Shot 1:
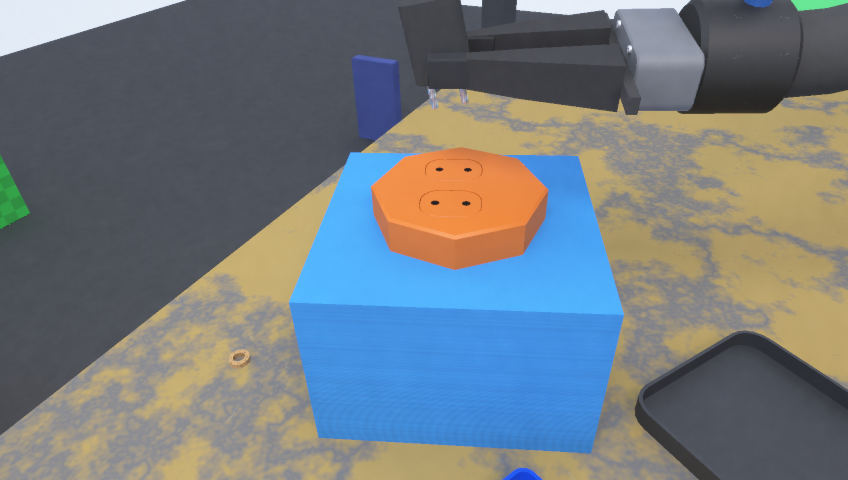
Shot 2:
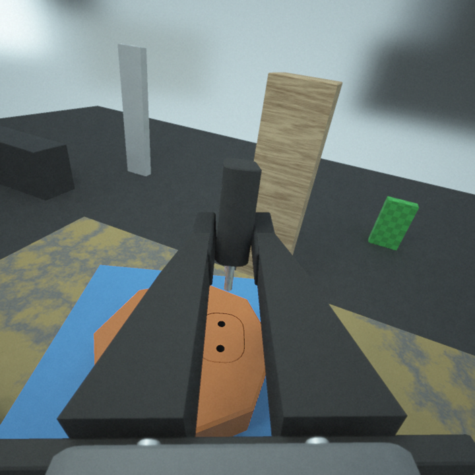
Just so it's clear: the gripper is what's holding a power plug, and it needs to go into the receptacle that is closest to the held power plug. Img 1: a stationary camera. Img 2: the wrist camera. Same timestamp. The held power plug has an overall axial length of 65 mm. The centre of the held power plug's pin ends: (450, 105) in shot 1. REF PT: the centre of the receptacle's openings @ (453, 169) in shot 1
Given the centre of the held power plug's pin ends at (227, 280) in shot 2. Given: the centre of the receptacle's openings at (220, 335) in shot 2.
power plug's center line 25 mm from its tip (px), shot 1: (442, 66)
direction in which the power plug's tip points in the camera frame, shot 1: [0.22, 0.80, 0.56]
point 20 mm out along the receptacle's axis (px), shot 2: (224, 314)
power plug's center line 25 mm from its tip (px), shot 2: (232, 239)
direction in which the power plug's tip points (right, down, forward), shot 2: [-0.12, 0.92, 0.37]
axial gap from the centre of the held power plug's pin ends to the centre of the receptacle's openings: 45.5 mm
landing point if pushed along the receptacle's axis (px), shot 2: (220, 332)
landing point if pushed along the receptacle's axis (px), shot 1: (450, 170)
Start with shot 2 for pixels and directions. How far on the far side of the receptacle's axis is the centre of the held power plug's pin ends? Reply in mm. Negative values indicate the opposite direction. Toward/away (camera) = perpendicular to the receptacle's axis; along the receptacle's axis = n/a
2.2
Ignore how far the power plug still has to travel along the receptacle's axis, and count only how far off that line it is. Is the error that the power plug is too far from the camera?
Yes
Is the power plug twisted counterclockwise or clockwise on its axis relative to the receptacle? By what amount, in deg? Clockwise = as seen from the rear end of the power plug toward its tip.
0.0°
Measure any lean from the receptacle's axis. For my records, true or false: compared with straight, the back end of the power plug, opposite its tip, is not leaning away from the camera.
False
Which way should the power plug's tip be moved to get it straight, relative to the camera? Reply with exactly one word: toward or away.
away
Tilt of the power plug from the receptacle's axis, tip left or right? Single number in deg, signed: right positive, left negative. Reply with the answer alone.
1.4
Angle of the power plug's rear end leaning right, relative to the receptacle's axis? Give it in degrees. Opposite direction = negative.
-1.4
